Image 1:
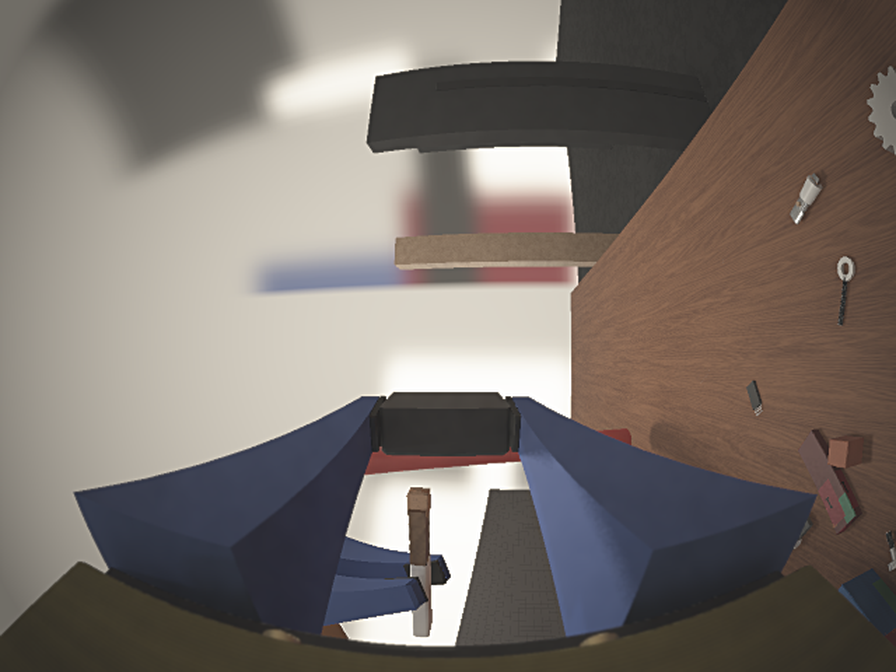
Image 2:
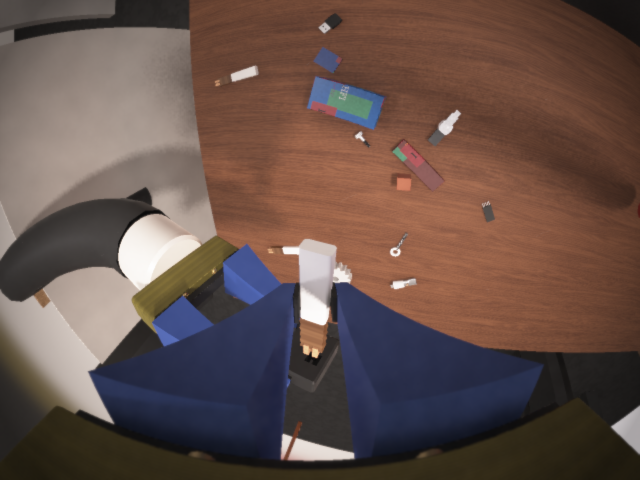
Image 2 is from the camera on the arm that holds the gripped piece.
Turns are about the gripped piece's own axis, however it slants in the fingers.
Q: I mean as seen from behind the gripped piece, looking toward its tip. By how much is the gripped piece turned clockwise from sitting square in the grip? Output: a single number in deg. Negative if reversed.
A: +22
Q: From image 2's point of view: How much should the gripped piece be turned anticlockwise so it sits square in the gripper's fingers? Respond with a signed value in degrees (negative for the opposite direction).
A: +22
